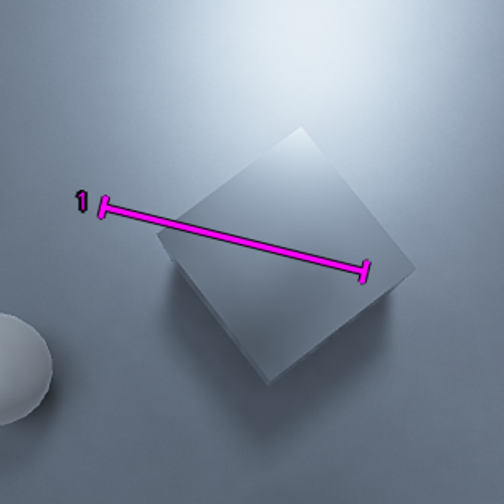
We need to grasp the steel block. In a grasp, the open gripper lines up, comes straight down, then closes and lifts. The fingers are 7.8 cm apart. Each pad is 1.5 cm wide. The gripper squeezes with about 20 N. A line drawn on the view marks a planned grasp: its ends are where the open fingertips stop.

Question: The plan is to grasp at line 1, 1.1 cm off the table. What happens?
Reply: A finger hits the steel block on the way in.
